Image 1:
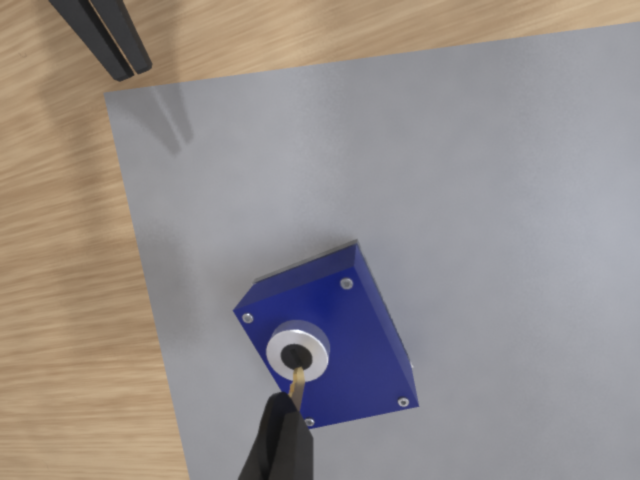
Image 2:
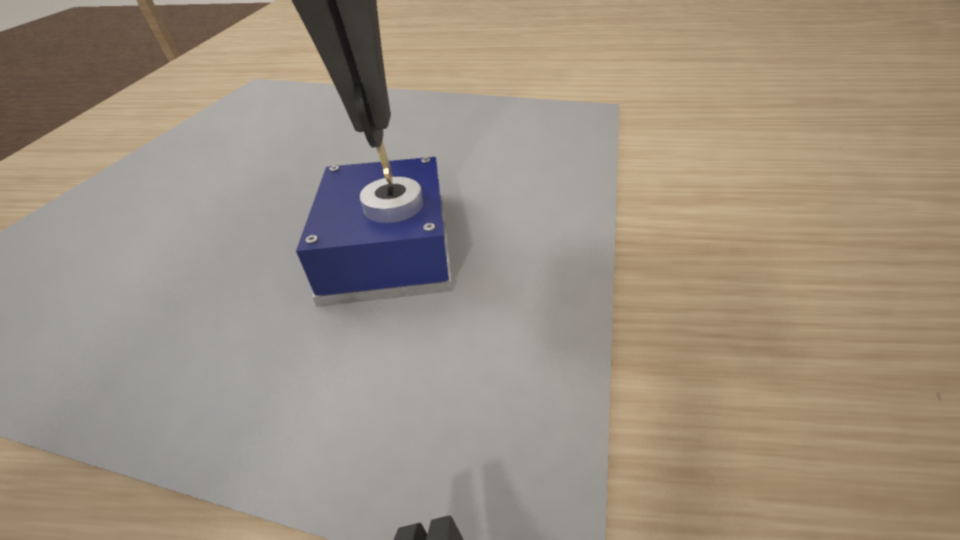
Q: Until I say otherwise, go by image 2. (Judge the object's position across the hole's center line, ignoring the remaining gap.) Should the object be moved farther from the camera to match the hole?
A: No
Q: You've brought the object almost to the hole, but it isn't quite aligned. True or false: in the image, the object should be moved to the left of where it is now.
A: True
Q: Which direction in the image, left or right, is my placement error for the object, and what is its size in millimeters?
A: Right, 0.9 mm
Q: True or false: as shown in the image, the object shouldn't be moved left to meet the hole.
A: False
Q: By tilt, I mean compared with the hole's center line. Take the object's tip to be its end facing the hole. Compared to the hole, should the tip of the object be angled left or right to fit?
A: Left.
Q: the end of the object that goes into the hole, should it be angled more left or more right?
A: left
